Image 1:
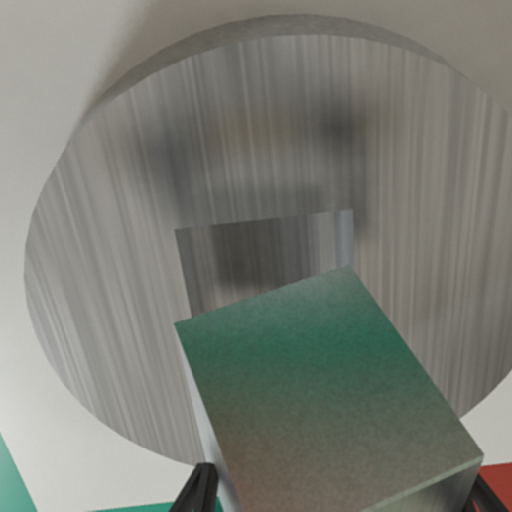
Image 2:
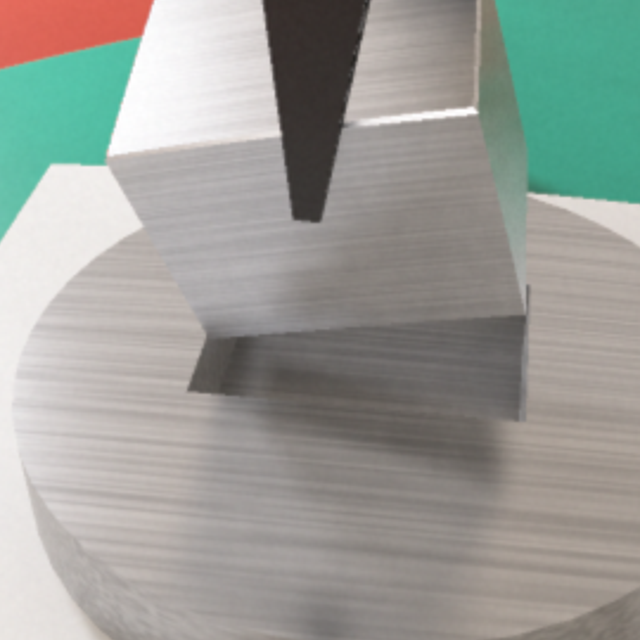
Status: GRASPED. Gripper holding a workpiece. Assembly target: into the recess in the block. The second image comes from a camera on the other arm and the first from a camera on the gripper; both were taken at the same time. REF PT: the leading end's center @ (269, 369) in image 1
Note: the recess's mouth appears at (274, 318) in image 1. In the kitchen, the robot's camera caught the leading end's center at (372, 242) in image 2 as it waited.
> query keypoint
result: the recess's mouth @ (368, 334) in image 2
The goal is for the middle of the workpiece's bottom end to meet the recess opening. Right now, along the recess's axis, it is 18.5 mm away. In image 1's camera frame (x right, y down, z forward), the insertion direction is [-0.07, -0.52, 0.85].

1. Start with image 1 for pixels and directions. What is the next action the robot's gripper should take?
Swing the workpiece's tail end 18 deg to the left and 13 deg nearer to the camera, pivoting on its leading end. Shift the workpiece 2.5 mm to the right. Then slide it straight in.

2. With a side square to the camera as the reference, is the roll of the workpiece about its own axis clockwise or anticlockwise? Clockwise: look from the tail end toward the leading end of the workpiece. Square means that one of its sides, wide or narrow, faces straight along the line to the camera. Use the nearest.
clockwise
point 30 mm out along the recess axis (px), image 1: (284, 405)
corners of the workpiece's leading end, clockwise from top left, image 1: (175, 322), (345, 265), (336, 403), (206, 454)
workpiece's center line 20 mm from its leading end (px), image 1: (305, 443)
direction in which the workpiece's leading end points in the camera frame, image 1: [-0.38, -0.63, 0.67]
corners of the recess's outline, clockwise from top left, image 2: (234, 260), (530, 284), (525, 422), (186, 391)
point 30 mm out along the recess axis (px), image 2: (371, 192)
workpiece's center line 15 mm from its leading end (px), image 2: (350, 185)
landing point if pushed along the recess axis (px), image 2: (370, 326)
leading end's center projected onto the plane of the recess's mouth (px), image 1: (264, 319)

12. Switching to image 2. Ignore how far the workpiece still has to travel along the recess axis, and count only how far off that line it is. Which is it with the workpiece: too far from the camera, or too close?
Too far from the camera, 2.5 mm.

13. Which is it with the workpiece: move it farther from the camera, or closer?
Move it closer to the camera, 2.5 mm.
